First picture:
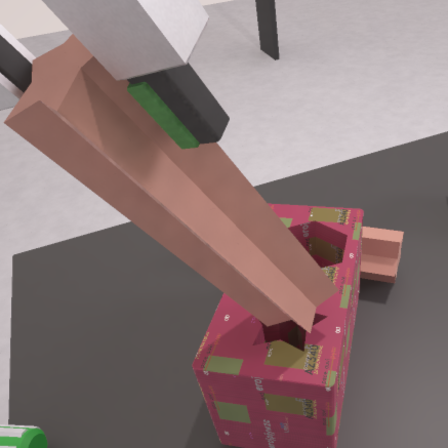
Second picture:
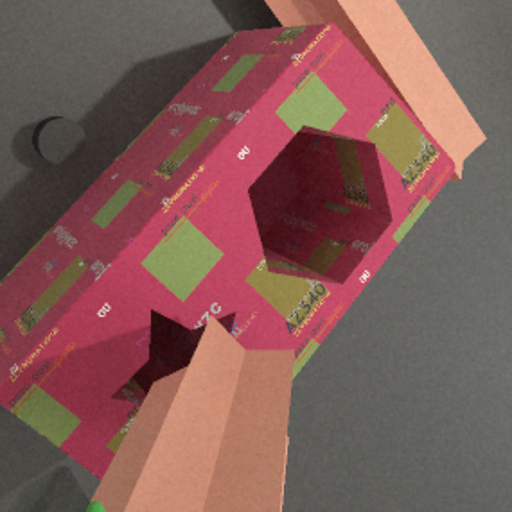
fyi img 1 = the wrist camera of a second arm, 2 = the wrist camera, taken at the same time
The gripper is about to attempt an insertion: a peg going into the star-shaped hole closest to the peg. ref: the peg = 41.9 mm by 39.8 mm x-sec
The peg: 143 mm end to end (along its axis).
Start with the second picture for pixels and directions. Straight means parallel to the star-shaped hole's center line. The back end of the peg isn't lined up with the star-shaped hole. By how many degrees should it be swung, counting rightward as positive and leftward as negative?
+28°
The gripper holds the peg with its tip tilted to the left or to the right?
The tip is tilted to the right.
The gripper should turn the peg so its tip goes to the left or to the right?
So the tip goes to the left.
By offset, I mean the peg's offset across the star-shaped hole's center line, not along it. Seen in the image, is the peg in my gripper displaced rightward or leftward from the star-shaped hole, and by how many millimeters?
Rightward, 8.5 mm
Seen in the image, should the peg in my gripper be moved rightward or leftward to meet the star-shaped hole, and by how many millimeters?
Leftward, 8.5 mm
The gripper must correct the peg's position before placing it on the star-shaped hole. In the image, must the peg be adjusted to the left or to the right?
To the left
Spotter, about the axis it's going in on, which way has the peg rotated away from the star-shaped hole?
Clockwise
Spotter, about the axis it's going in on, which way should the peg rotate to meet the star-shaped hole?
Counterclockwise
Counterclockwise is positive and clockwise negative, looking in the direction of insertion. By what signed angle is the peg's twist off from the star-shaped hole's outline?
-13°
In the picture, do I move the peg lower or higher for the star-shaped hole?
Move it higher in the picture.
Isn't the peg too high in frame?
No
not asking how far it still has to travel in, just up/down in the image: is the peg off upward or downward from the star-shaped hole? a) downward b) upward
a
